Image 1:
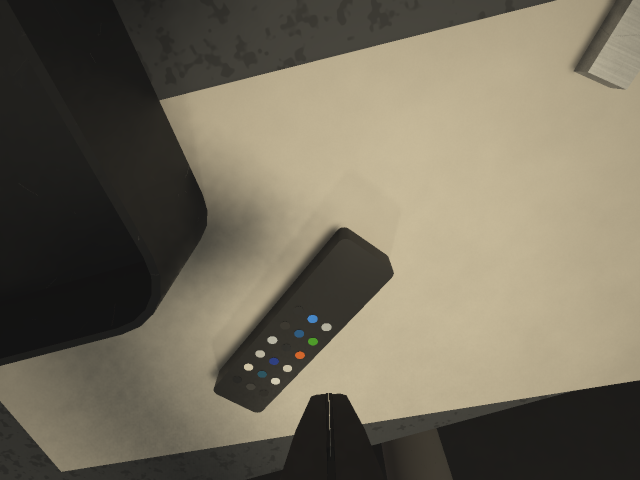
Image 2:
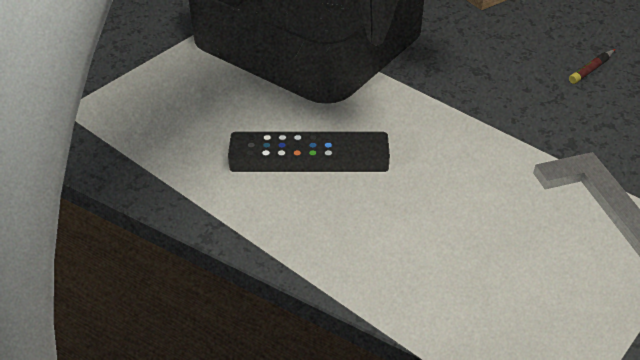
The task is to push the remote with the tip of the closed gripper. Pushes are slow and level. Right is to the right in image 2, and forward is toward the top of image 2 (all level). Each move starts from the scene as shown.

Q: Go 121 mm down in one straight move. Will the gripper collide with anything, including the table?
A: Yes.

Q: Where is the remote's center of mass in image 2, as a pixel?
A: [309, 151]

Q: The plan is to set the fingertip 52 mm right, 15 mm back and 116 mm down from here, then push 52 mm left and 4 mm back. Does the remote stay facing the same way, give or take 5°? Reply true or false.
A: true

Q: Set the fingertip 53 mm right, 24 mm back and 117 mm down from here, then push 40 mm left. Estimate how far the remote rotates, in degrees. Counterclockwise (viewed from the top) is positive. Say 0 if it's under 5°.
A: 0

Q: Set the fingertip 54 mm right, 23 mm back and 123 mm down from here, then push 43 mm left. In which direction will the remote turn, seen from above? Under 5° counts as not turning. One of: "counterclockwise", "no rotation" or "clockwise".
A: no rotation
